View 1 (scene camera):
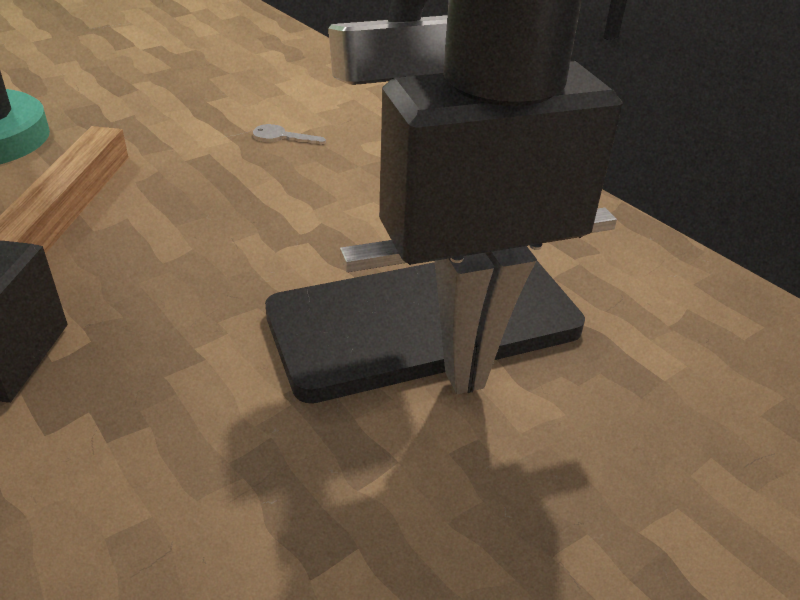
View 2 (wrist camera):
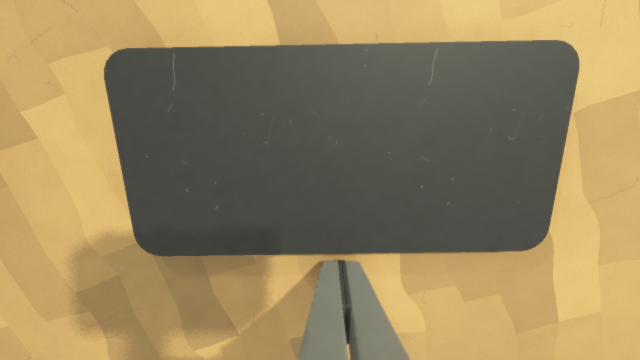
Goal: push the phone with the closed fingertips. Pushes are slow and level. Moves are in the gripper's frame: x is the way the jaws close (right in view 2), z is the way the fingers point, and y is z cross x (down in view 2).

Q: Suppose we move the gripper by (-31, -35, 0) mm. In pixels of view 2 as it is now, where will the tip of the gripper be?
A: (263, 193)

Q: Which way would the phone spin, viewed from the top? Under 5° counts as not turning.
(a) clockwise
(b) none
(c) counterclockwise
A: a
